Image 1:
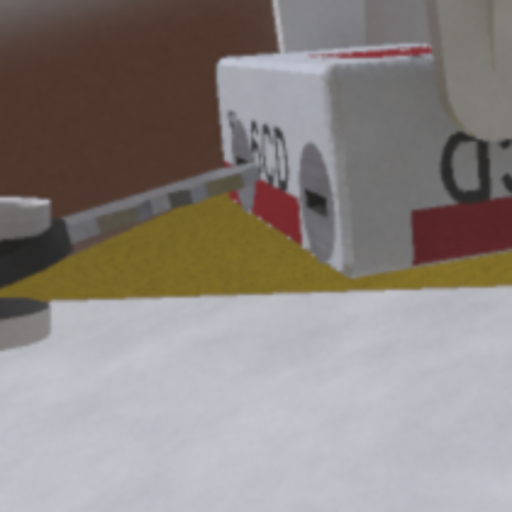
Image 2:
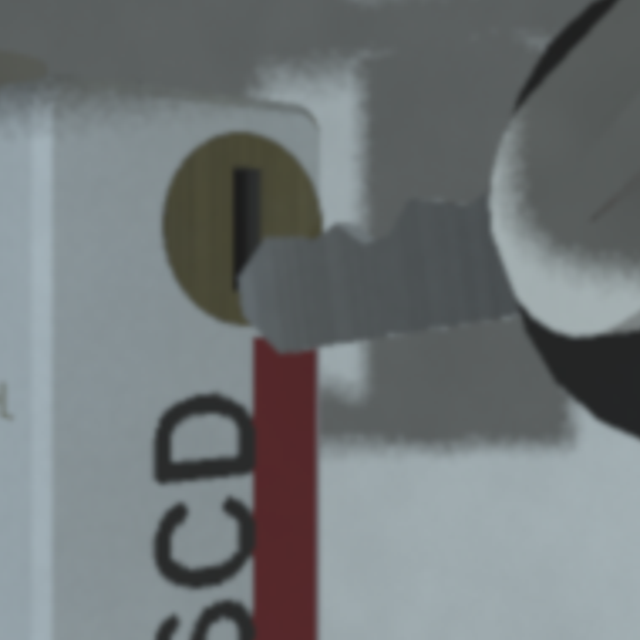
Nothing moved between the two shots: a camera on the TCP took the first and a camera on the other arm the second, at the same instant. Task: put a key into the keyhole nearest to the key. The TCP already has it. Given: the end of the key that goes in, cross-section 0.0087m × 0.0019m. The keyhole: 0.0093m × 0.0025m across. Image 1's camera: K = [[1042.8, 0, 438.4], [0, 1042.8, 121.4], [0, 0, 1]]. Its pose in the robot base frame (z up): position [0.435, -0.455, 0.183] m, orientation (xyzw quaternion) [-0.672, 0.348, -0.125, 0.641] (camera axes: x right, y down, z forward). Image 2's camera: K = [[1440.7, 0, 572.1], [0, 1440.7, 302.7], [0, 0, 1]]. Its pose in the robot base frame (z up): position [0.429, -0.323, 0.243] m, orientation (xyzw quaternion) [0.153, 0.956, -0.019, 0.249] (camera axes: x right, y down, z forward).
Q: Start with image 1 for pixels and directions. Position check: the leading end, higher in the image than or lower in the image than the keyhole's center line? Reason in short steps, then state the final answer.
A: Leading end at [255, 171], keyhole at [316, 202]
Gap along the axis ≈ 5.9 mm
Pushed straight in, it lands at [302, 165]
Its miss has a component of 39.0 px toward the top of the picture
Scale that way ≈ 8.18 px/mm
Offset = 39.0 / 8.18 = 4.8 mm
=> Higher

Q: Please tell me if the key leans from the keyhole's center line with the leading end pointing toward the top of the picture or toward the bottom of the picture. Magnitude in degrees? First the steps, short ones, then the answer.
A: Leading end at [255, 171]
20 mm back along its center line: [92, 222]
If it were straight, that would be at [83, 192]
The difference has a component of 31.7 px toward the bottom of the picture
At about 8.79 px/mm, that's 31.7 / 8.79 = 3.6 mm
Its tail end leans asin(3.6 / 20) = 10° that way, so its leading end points toward the top of the picture
=> Up, 10 degrees

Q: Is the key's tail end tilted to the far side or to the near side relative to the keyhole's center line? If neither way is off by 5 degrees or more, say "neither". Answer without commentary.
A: Near side

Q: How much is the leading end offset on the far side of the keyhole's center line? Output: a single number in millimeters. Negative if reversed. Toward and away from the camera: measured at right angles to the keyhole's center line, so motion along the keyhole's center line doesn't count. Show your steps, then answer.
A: Image 1: leading end at [255, 171], keyhole at [316, 202]
Image 2: leading end at [250, 296], keyhole at [246, 229]
Let g be the gap along the axis, d the offset away from image 1's camera, and s the offset downward in image 1
s ≈ -4.8 mm
In image 1 it looks 6.9 mm out along the axis: 0.96 g + 0.26 d + 0.01 s = 6.9
In image 2 it looks 4.7 mm across the axis (down is positive): 1.0 d - 0.07 s = 4.7
Solving: g = 6.1 mm, d = 4.4 mm
=> 4.4
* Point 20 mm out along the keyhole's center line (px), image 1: [145, 226]
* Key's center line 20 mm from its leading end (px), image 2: [479, 252]
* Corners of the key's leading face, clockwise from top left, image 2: [238, 278], [257, 277], [261, 314], [242, 315]
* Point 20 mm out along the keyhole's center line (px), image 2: [429, 218]
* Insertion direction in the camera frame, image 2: [-0.75, 0.00, 0.66]
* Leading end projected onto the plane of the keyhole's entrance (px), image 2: [201, 296]

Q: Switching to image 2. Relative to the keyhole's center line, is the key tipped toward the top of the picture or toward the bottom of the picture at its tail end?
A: Up

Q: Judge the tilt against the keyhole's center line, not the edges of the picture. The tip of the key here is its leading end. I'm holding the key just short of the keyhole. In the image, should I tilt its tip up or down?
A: Up
